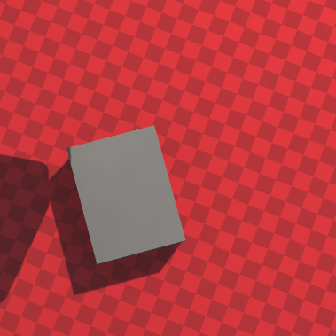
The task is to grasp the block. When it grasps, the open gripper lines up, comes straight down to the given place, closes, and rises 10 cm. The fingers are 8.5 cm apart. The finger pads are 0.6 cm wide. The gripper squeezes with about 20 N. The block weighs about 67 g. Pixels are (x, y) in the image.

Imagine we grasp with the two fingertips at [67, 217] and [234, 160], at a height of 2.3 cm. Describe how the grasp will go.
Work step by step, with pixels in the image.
Way in: clear.
The fingers overlap it by 0.7 cm from their tips.
Width at the pads: 4.2 cm
Once gripped, the pads press on it head-on.
Weight: about 67 g
Center of mass: [125, 196], 0.1 cm horizontally from the middle of where it's gripped
The pads can hold that.
Answer: It's held firmly, and lifts cleanly.
